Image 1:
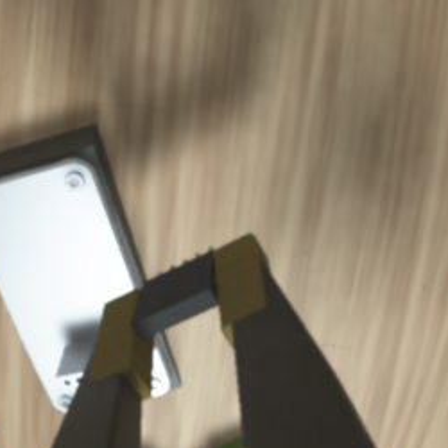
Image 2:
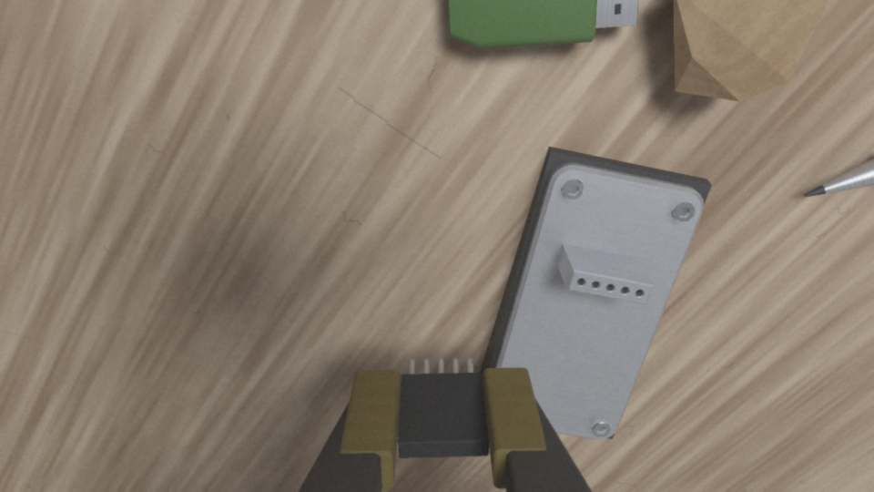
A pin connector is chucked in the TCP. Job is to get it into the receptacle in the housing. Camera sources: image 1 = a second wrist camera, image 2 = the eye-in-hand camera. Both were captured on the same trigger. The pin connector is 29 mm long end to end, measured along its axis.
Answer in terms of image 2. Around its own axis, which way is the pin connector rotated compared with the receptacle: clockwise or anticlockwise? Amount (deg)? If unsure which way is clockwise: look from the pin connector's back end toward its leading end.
Anticlockwise, 12.6°

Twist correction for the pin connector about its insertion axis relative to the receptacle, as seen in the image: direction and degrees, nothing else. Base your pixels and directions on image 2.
clockwise 12.6°

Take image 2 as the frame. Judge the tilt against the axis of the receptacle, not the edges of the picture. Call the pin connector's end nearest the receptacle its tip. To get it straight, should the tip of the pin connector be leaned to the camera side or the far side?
Lean it 5.7° to the far side.

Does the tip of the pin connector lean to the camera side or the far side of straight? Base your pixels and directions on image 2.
It leans to the camera side, by 5.7°.

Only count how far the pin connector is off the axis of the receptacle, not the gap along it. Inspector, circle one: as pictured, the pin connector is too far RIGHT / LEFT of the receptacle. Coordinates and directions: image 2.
Left

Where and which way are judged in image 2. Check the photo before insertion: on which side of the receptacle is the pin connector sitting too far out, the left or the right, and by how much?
The left, 43 mm

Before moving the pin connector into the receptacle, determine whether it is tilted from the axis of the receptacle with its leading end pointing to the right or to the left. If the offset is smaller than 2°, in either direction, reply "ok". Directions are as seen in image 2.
ok

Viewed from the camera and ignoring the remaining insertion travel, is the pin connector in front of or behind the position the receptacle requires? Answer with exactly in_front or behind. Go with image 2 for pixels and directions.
behind

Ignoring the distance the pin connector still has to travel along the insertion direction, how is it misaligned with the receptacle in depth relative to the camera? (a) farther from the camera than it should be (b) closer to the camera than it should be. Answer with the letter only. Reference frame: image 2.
a
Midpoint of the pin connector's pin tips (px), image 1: (185, 261)
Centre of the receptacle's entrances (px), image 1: (91, 378)
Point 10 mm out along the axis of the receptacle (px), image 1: (86, 400)
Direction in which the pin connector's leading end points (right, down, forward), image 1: [0.09, -0.21, 0.97]
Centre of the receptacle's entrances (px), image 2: (610, 288)
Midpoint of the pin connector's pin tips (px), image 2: (440, 361)
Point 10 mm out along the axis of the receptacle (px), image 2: (621, 309)
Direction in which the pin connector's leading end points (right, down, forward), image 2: [-0.02, -0.48, 0.88]
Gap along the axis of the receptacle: 0.0 cm
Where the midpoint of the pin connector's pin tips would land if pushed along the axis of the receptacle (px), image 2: (440, 360)
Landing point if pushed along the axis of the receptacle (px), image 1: (185, 260)

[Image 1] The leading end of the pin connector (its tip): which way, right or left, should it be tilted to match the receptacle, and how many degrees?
Left, 4.5°

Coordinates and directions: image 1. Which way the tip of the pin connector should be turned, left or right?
It should be turned to the left.

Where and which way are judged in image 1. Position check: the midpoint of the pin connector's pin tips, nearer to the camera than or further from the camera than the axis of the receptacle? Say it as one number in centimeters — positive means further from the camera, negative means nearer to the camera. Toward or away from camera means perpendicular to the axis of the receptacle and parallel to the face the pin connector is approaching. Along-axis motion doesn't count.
-3.9

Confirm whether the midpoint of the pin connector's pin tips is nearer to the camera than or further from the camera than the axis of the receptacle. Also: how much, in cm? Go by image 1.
Nearer, 3.9 cm
